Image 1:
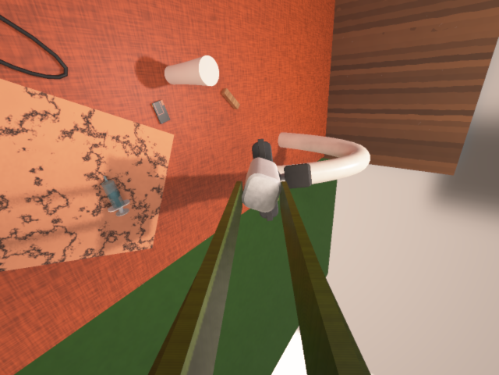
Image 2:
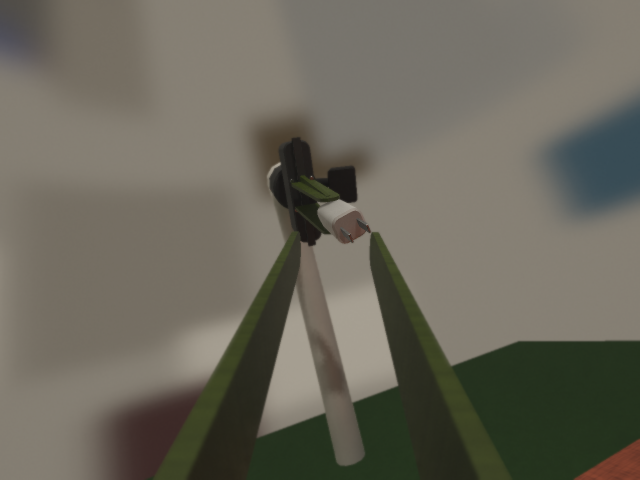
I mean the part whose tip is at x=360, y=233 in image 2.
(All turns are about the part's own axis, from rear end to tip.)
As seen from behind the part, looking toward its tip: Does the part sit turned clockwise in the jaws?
yes
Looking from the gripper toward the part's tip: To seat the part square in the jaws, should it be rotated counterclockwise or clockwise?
counterclockwise
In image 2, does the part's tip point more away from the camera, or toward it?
toward
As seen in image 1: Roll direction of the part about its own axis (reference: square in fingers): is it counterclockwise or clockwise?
clockwise
